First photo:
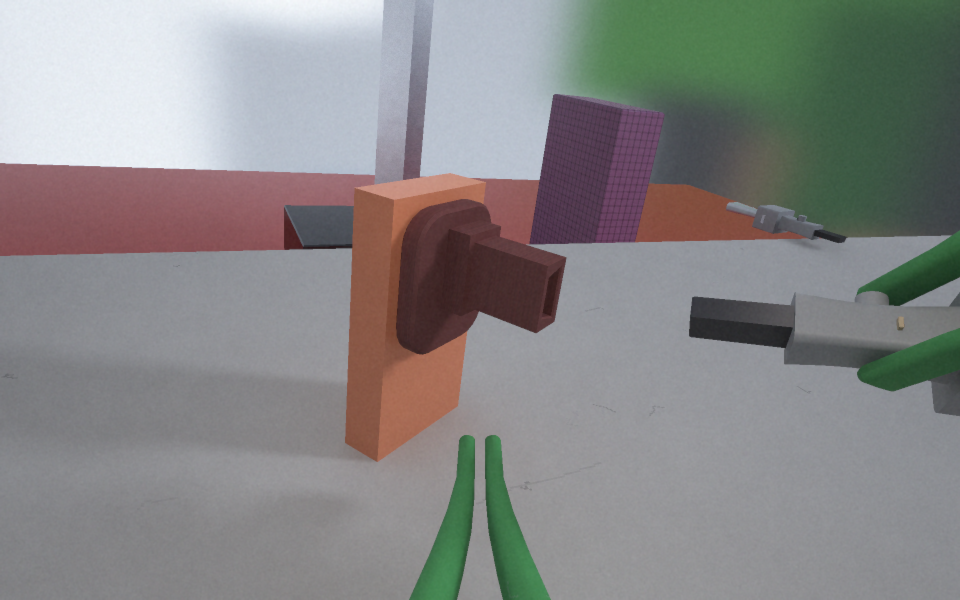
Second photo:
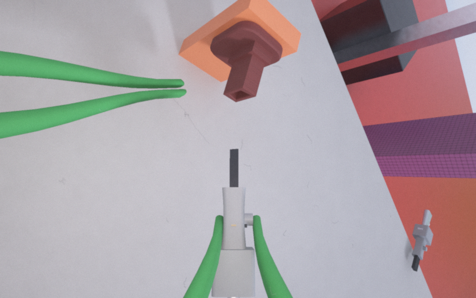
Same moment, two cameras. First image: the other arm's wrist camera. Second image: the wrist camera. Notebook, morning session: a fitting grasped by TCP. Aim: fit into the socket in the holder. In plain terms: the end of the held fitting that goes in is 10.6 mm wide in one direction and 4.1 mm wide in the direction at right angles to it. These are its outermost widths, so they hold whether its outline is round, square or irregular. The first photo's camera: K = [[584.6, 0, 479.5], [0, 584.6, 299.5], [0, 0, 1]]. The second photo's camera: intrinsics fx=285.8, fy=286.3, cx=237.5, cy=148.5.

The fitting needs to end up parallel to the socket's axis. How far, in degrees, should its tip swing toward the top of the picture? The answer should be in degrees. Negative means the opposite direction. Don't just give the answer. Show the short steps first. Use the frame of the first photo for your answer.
Tip at (690, 318)
30 mm back along its center line: (861, 336)
If it were straight, that would be at (856, 372)
The difference has a component of 37.0 px toward the top of the picture
At about 5.51 px/mm, that's 37.0 / 5.51 = 6.7 mm
Its rear end leans asin(6.7 / 30) = 13° that way, so its tip points toward the bottom of the picture
Answer: 13
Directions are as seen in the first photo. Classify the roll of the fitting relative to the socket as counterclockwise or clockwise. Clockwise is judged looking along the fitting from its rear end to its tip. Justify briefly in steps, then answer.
Across its tip, its midline runs from (689, 326) to (691, 310)
Matched to the socket, that would run from (689, 321) to (690, 315)
So it's rolled about 40° counterclockwise
Answer: counterclockwise
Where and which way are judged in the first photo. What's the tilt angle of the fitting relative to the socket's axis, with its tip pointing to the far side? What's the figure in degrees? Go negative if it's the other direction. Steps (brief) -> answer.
If it were straight, the fitting would be seen about 81° from end-on
It's seen about 89° from end-on
Its rear end leans 89 - 81 = 8° to the far side, so its tip points to the near side
Answer: -8
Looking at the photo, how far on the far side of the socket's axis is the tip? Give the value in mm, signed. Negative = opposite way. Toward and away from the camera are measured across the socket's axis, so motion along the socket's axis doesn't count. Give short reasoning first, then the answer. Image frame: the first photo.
The first photo: tip at (690, 318), socket at (551, 295)
The second photo: tip at (234, 151), socket at (239, 95)
Let g be the gap along the axis, d the offset away from the first photo's camera, and s the offset downward in the first photo
s ≈ -4.8 mm
In the first photo it looks 28.2 mm out along the axis: 0.93 g + 0.37 d + 0.01 s = 28.2
In the second photo it looks 5.3 mm across the axis (right is positive): 0.57 d - 0.82 s = 5.3
Solving: g = 29.4 mm, d = 2.4 mm
Answer: 2.4
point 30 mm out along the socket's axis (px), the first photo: (683, 341)
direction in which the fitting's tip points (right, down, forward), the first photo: [-0.93, -0.10, 0.36]
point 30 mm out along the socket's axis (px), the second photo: (223, 149)
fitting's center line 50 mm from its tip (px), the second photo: (233, 262)
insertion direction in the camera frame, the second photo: [0.26, -0.93, 0.27]
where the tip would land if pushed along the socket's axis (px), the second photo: (249, 97)
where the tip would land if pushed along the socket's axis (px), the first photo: (562, 276)
